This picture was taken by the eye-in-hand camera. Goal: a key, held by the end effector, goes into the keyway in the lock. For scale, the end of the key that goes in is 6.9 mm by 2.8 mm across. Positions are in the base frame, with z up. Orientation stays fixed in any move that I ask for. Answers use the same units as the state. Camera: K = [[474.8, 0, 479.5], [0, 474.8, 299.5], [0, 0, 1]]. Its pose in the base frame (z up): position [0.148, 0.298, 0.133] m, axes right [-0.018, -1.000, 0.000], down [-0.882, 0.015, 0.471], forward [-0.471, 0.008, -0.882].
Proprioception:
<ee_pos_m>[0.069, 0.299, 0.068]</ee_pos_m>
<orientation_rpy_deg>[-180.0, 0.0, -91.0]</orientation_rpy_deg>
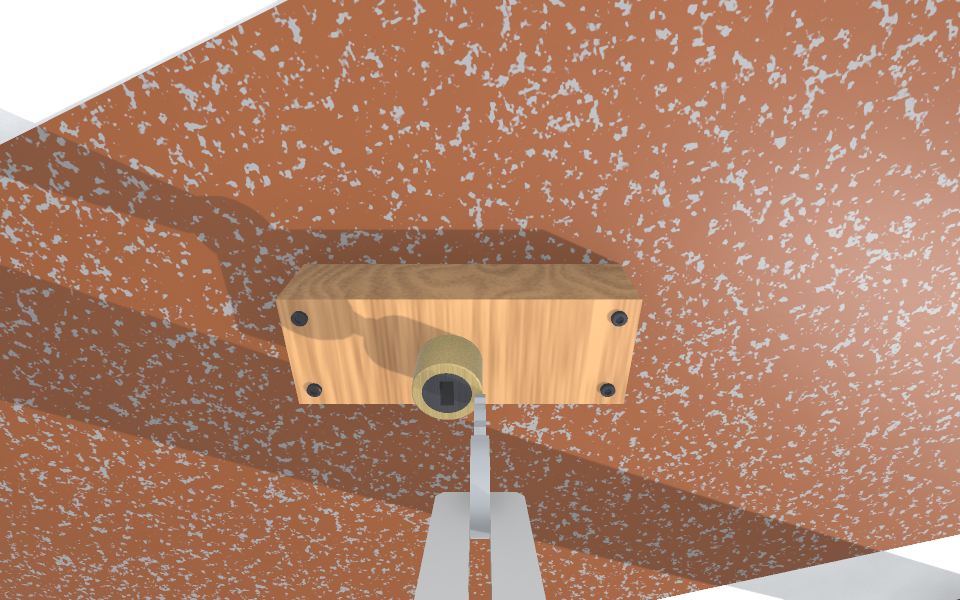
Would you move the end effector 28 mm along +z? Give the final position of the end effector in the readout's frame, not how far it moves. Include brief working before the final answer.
Now at [0.069, 0.299, 0.068]
Move by [0.000, 0.000, 0.028]
x: 0.069 + 0.000 = 0.069
y: 0.299 + 0.000 = 0.299
z: 0.068 + 0.028 = 0.096
Answer: [0.069, 0.299, 0.096]
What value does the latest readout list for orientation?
[-180.0, 0.0, -91.0]
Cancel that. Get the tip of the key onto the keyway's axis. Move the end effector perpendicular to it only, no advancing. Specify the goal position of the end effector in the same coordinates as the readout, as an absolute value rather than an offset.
[0.070, 0.307, 0.068]
